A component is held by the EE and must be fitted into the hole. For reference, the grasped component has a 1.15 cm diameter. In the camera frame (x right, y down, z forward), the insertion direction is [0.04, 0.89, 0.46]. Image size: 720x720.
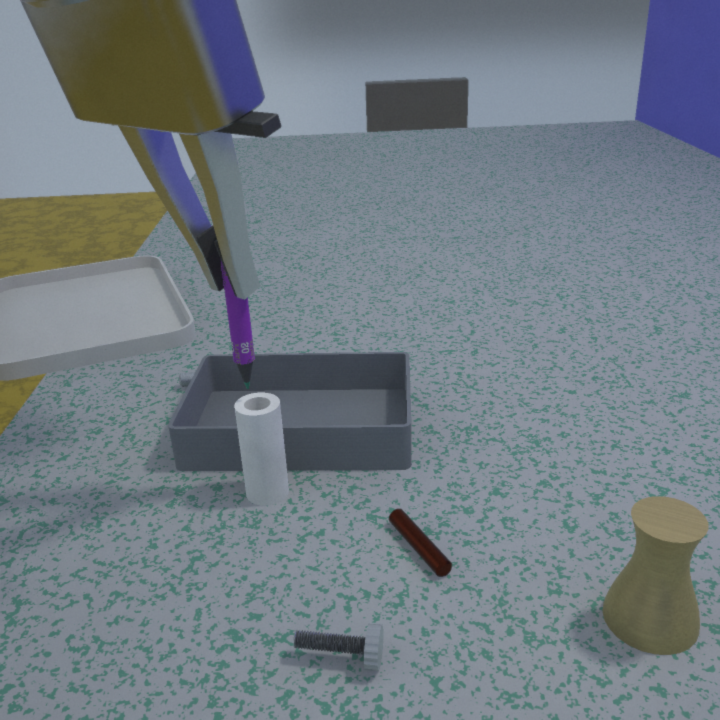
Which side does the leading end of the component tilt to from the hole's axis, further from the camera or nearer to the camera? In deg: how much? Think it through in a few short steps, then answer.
Leading end at [247, 388]
50 mm back along its center line: [237, 304]
If it were straight, that would be at [237, 304]
The difference has a component of 0.0 px further from the camera
At about 0.72 px/mm, that's 0.0 / 0.72 = 0.0 mm
Its back end leans asin(0.0 / 50) = 0° that way
Final answer: 0°
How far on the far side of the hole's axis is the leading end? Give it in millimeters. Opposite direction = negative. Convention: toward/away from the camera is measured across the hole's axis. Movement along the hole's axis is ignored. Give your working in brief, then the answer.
Leading end at [247, 388], hole at [257, 403]
Gap along the axis ≈ 7.6 mm
Pushed straight in, it lands at [249, 400]
Its miss has a component of 4.3 px further from the camera
Scale that way ≈ 0.89 px/mm
Offset = 4.3 / 0.89 = 4.8 mm
Final answer: +4.8
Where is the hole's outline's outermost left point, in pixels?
[243, 405]
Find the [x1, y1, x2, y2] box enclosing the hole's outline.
[243, 397, 270, 410]
